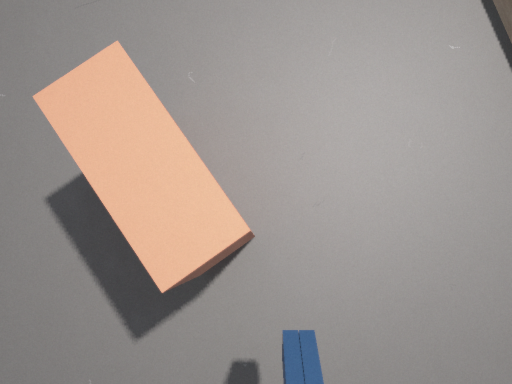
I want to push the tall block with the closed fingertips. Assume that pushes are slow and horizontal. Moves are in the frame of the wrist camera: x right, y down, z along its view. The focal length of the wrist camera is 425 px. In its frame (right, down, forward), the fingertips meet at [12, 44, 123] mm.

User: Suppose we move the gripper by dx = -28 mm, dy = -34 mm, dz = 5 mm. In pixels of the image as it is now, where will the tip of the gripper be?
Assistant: [204, 225]

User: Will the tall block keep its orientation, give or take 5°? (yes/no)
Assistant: yes

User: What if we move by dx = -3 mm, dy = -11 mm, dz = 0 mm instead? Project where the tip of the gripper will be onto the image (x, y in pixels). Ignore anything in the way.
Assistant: [288, 305]

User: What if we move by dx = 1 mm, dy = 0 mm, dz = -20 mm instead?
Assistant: [310, 371]
